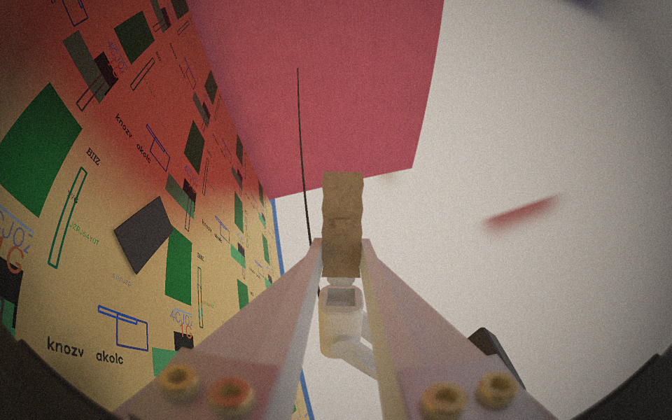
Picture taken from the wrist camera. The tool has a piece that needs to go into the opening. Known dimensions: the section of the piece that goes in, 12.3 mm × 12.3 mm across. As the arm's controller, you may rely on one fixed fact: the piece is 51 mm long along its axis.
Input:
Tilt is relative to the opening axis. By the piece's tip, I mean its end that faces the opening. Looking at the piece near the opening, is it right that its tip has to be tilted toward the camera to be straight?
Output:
No
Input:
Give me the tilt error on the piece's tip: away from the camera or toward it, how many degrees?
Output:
Toward the camera, 11°
